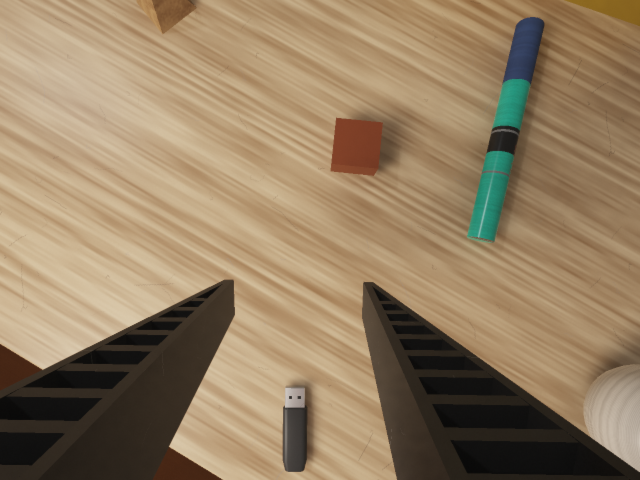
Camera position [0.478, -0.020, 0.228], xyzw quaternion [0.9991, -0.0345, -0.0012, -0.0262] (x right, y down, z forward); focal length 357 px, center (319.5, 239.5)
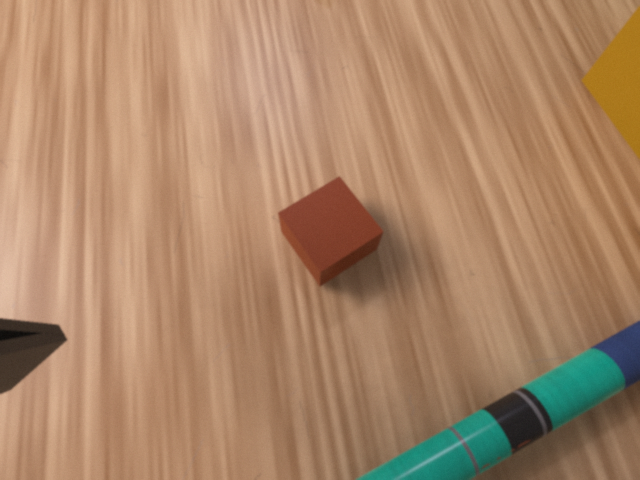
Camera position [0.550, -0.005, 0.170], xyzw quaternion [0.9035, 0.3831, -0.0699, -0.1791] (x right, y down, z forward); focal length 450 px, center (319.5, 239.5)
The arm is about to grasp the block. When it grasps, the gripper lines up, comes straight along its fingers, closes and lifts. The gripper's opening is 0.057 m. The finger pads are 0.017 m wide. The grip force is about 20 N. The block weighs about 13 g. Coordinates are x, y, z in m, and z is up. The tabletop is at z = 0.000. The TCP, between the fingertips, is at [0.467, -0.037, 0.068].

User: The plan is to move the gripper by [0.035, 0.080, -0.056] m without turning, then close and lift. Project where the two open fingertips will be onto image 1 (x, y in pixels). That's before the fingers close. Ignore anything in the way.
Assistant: [306, 153] and [399, 154]

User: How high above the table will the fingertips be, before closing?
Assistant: 0.012 m

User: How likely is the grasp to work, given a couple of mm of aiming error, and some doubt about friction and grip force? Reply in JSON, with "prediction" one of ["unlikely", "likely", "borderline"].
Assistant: {"prediction": "likely"}
